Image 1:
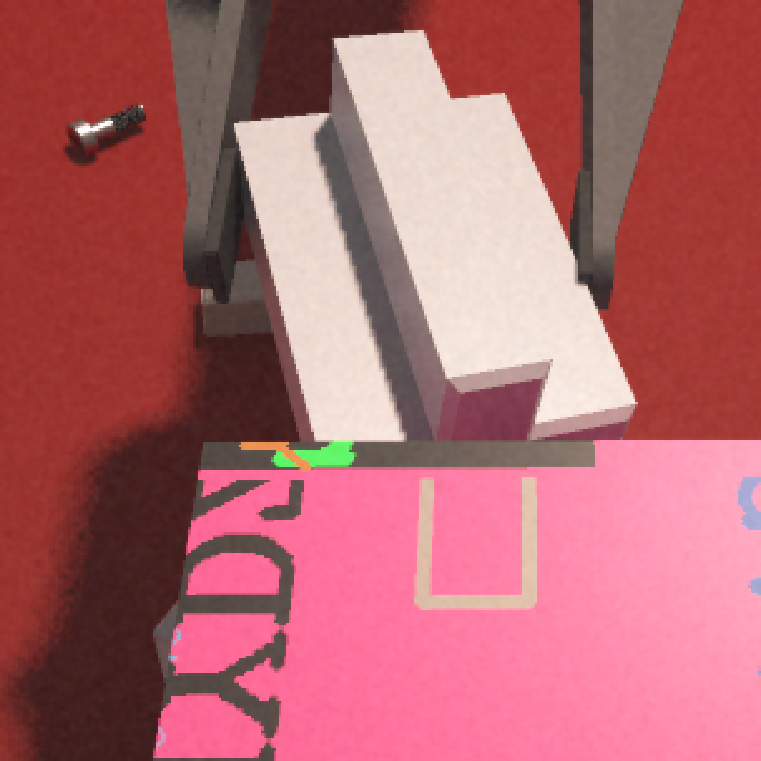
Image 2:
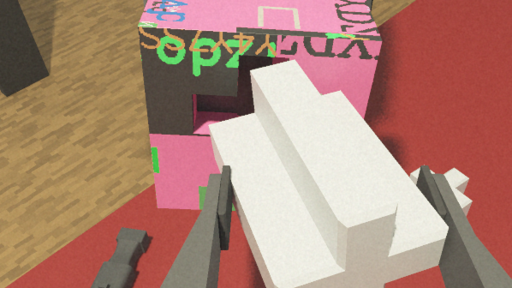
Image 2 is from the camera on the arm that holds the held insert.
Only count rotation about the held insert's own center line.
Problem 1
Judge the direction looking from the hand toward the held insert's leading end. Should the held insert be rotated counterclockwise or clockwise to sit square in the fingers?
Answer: Clockwise
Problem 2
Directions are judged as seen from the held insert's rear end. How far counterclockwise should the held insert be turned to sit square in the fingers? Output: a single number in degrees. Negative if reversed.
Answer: -4
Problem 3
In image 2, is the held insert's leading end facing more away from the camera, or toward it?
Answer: Away
